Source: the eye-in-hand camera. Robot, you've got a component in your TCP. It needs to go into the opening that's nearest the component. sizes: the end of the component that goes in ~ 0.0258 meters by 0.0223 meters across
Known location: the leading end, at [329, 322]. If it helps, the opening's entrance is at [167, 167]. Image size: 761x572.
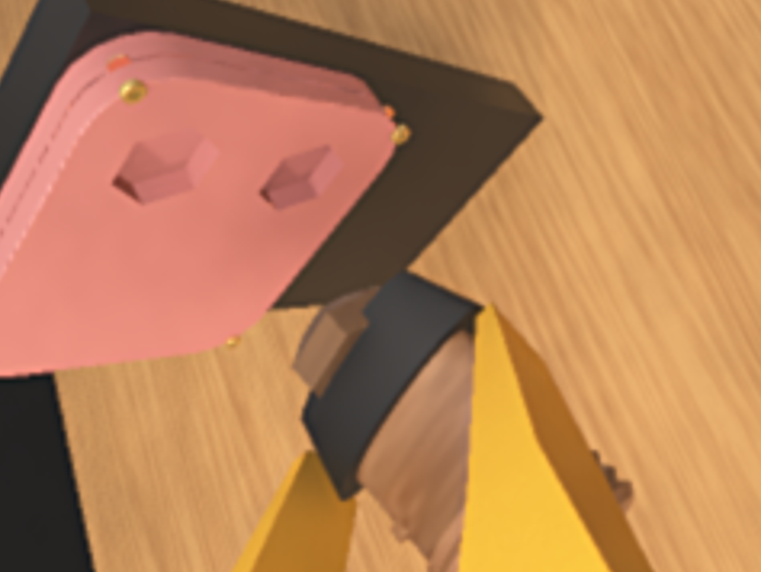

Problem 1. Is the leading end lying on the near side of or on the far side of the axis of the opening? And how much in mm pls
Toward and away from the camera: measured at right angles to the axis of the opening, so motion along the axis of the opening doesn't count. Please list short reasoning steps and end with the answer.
Leading end at [329, 322], opening at [167, 167]
Gap along the axis ≈ 55.7 mm
Pushed straight in, it lands at [217, 129]
Its miss has a component of 11.0 px to the near side
Scale that way ≈ 2.71 px/mm
Offset = 11.0 / 2.71 = 4.1 mm
=> 4.1 mm to the near side
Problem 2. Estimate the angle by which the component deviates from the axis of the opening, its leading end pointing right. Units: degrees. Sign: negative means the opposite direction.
-12
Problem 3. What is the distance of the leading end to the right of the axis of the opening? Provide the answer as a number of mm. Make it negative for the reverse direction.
14.3
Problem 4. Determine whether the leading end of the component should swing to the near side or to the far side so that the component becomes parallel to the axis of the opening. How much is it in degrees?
6 degrees to the near side
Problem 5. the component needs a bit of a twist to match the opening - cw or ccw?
ccw
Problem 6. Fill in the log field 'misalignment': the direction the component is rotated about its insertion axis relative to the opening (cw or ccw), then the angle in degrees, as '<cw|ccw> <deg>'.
cw 7
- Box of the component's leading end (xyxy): [303, 296, 354, 347]
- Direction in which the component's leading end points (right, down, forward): [-0.66, -0.56, 0.50]
